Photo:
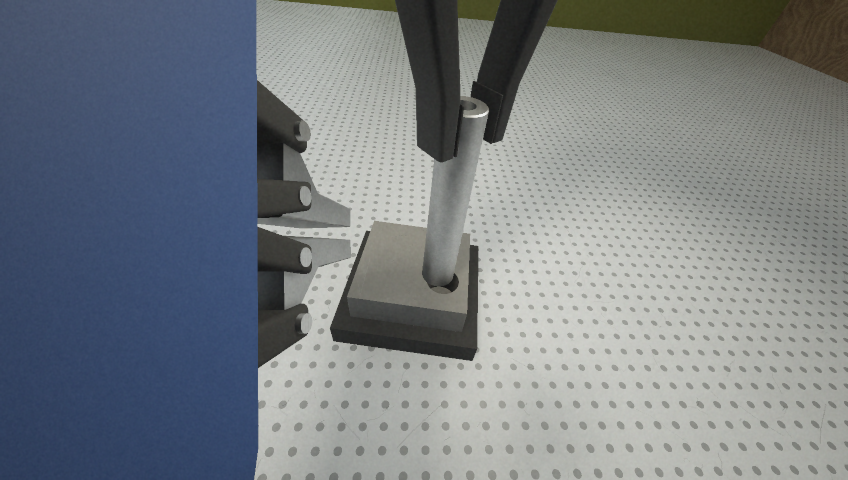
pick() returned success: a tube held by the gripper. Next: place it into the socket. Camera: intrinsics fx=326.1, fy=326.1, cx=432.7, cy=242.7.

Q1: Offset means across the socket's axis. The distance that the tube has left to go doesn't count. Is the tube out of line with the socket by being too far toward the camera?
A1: No
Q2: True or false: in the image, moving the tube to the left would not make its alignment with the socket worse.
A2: False
